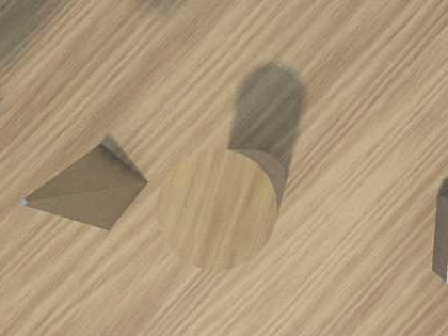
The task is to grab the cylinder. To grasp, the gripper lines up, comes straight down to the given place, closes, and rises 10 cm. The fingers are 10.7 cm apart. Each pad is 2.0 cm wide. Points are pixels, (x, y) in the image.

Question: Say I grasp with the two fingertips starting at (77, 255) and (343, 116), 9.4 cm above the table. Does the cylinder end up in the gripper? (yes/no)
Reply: yes
